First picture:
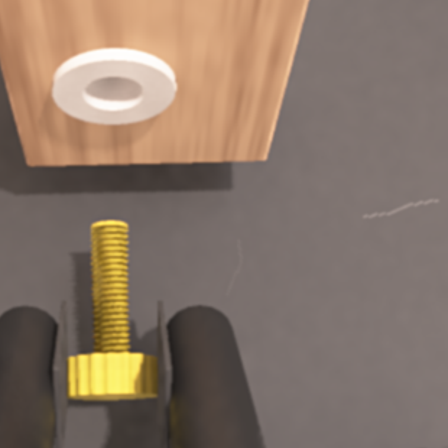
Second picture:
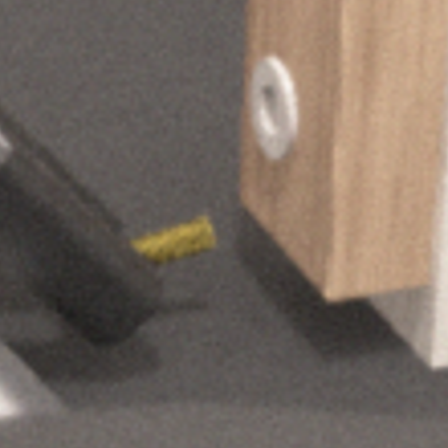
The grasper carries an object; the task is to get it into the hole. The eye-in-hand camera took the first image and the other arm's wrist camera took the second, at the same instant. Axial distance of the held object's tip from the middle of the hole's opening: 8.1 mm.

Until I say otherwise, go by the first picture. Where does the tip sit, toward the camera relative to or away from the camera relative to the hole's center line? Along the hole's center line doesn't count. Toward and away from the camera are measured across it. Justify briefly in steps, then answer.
The first picture: tip at (109, 225), hole at (113, 93)
The second picture: tip at (207, 233), hole at (269, 109)
Let g be the gap along the axis, d the offset away from the first picture's camera, and s the offset to the right in the first picture
s ≈ -0.6 mm
In the first picture it looks 16.4 mm out along the axis: 0.86 g + 0.51 d = 16.4
In the second picture it looks 16.0 mm across the axis (down is positive): 0.88 d + 0.48 s = 16.0
Solving: g = 8.1 mm, d = 18.5 mm
So: away

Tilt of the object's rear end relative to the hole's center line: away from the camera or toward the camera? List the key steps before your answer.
Tip at (109, 225)
20 mm back along its center line: (111, 379)
If it were straight, that would be at (109, 375)
The difference has a component of 5.8 px away from the camera
At about 1.89 px/mm, that's 5.8 / 1.89 = 3.1 mm
Its rear end leans asin(3.1 / 20) = 9° that way, so its tip points toward the camera
So: away

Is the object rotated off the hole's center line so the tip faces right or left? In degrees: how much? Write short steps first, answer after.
Tip at (109, 225)
20 mm back along its center line: (111, 379)
If it were straight, that would be at (109, 375)
The difference has a component of 2.7 px right
At about 7.89 px/mm, that's 2.7 / 7.89 = 0.3 mm
Its rear end leans asin(0.3 / 20) = 1° that way, so its tip points left
So: 1 degree left

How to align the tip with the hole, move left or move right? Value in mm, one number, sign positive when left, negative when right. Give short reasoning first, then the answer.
Tip at (109, 225), hole at (113, 93)
Gap along the axis ≈ 8.1 mm
Pushed straight in, it lands at (109, 168)
Its miss has a component of 4.6 px left
Scale that way ≈ 8.17 px/mm
Offset = 4.6 / 8.17 = 0.6 mm
So: -0.6

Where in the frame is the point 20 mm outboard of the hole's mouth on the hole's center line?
(113, 260)

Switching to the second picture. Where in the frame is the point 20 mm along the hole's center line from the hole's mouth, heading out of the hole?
(132, 128)

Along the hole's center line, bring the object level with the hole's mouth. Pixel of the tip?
(261, 225)

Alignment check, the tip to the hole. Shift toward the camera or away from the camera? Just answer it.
toward

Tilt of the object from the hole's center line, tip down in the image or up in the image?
up
